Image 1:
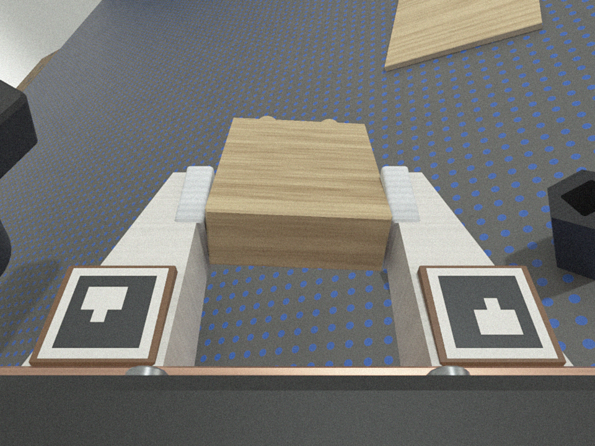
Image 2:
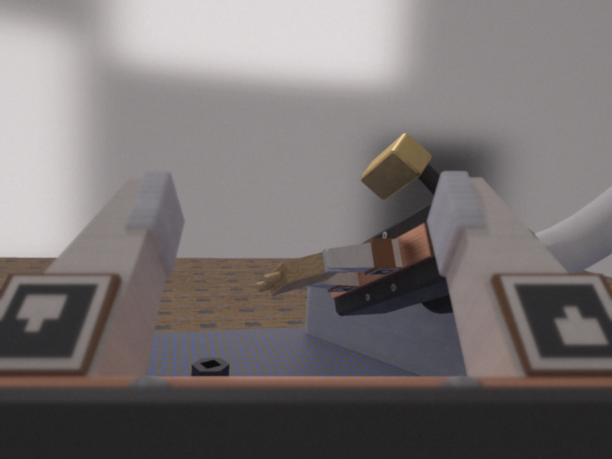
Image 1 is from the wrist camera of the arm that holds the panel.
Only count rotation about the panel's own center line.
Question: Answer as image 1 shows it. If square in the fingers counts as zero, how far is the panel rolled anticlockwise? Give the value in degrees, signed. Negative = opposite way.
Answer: -3
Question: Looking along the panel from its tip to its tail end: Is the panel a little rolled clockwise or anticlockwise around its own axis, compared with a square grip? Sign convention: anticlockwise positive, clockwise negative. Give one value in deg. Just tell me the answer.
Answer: 3
